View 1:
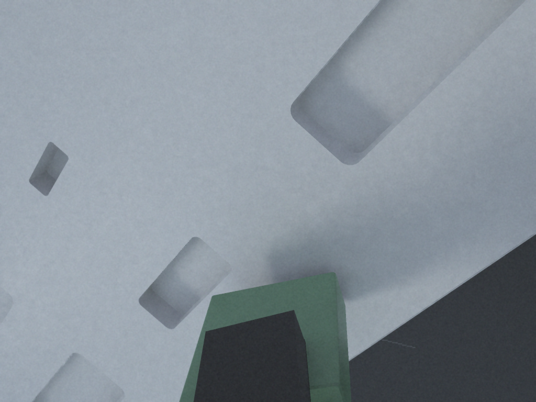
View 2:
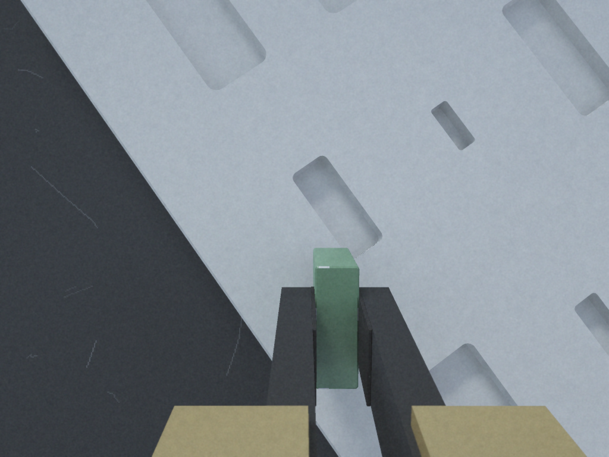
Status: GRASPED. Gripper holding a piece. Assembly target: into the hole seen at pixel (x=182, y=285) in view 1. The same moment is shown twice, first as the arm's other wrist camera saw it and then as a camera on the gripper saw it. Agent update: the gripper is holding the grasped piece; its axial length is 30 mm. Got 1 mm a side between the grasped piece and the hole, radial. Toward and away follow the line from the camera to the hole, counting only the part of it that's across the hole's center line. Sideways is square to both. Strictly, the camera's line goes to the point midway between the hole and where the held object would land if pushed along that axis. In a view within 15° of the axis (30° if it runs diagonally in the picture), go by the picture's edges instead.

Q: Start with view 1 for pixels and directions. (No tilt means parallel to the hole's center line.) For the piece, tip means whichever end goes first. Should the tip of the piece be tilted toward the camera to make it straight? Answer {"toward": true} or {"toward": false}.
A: {"toward": true}

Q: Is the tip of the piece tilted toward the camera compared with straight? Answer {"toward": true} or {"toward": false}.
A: {"toward": false}

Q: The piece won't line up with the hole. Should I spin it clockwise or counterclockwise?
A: Spin it 35° counterclockwise.

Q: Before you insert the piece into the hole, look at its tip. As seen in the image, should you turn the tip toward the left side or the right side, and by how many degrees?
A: The right side, 11 degrees

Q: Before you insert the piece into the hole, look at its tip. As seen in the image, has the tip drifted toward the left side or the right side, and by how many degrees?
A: The left side, 11 degrees

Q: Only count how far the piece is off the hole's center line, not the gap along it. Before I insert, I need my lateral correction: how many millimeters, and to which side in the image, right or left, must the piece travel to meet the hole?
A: 19 mm, left

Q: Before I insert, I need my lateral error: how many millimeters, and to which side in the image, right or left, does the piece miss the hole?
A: 19 mm, right

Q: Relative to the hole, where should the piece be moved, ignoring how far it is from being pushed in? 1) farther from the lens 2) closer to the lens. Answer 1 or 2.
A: 1
